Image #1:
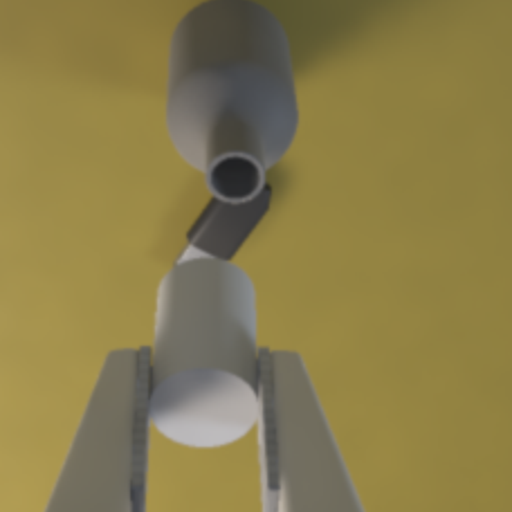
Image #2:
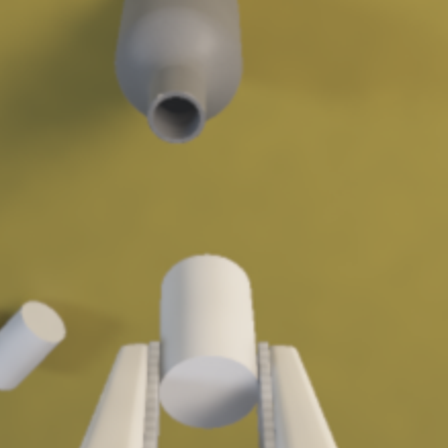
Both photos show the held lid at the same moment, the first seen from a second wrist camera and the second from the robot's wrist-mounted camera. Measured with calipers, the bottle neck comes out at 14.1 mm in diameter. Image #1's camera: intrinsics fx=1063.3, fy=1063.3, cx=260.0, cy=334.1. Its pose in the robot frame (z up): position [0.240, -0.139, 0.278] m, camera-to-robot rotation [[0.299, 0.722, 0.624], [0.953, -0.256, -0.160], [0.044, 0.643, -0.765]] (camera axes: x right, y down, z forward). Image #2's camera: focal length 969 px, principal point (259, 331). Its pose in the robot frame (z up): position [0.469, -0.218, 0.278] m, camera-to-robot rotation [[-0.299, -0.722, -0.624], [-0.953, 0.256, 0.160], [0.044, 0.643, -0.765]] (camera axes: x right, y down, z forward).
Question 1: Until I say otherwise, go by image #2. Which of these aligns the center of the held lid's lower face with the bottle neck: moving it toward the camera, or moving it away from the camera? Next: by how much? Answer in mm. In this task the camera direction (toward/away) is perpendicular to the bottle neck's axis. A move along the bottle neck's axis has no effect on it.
toward, 9 mm
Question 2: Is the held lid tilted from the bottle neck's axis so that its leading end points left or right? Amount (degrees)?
left, 1°
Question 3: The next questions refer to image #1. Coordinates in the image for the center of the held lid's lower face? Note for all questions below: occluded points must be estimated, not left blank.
(206, 295)
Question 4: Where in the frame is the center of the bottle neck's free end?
(235, 178)
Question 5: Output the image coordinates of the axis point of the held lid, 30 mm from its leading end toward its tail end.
(203, 407)
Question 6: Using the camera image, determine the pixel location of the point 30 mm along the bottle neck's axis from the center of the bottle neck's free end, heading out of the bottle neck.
(239, 253)
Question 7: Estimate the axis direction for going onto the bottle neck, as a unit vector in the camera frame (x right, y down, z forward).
[-0.04, -0.64, 0.76]
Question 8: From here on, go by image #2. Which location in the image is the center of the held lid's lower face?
(205, 290)
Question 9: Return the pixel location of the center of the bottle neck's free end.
(176, 118)
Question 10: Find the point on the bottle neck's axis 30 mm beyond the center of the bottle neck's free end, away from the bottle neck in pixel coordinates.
(173, 183)
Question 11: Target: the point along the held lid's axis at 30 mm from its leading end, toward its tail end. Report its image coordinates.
(209, 392)
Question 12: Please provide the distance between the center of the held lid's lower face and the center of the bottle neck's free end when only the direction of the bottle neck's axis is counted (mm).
56 mm
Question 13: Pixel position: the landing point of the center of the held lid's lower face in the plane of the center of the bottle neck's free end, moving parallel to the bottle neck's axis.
(205, 151)
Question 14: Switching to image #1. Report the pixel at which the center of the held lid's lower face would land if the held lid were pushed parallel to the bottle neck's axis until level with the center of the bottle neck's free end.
(205, 143)
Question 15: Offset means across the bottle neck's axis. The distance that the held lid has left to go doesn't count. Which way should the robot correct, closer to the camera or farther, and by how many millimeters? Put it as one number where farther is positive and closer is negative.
+9 mm
